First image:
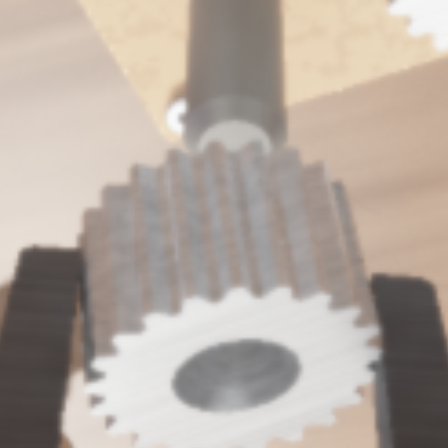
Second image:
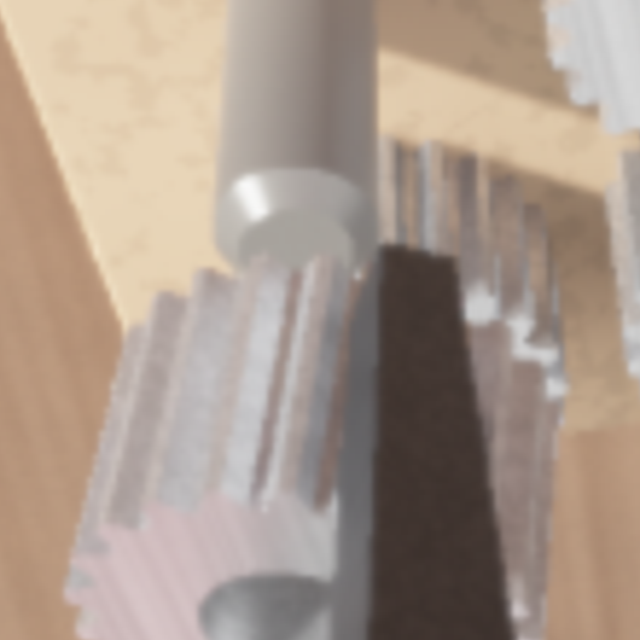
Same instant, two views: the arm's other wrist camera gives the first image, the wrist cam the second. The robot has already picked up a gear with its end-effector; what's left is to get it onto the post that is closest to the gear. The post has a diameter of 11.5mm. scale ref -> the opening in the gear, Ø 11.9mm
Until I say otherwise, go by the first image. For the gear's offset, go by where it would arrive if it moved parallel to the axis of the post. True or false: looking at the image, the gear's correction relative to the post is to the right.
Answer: True
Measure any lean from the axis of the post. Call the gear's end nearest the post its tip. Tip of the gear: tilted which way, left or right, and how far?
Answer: 8.4° to the left
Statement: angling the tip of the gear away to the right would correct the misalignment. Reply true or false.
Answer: true
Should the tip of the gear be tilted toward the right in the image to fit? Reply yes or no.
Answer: yes
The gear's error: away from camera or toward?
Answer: Toward the camera.
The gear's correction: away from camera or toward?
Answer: Away from the camera.
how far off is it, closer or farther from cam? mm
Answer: closer, 3 mm
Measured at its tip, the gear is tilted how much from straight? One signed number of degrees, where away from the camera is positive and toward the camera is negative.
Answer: -6.3°
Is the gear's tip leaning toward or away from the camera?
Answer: It's leaning toward the camera.
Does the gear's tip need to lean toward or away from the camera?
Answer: It needs to lean away from the camera.
